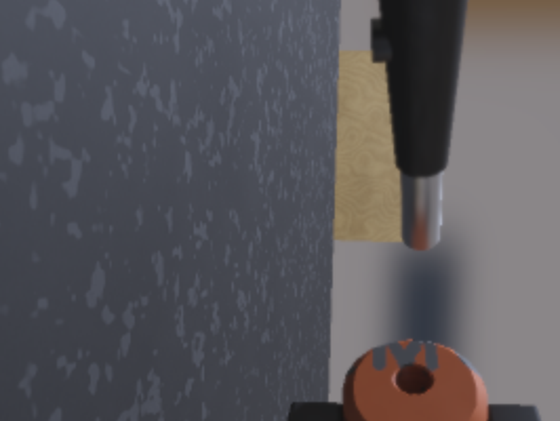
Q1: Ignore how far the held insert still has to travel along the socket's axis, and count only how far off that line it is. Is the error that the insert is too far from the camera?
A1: Yes
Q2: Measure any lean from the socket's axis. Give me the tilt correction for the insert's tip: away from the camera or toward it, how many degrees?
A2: Toward the camera, 7°
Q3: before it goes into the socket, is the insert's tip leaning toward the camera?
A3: no
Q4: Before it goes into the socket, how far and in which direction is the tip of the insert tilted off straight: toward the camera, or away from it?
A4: 7° away from the camera
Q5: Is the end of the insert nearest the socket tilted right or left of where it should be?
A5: right
